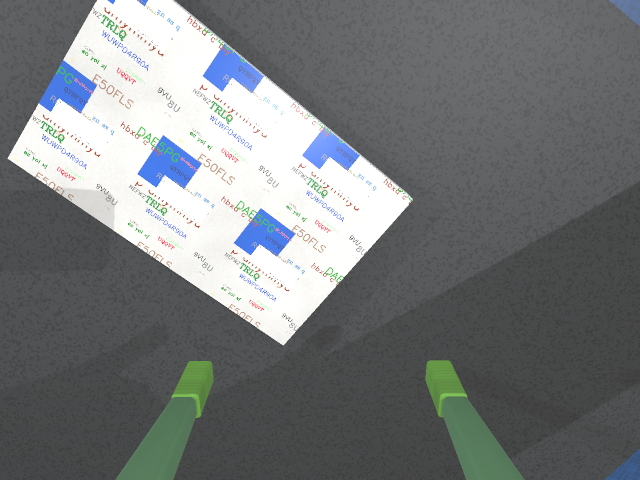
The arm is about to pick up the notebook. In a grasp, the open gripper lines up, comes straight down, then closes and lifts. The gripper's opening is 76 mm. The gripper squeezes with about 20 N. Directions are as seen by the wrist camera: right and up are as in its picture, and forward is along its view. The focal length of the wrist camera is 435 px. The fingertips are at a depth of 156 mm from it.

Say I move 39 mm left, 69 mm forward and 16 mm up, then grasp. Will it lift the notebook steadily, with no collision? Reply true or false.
false
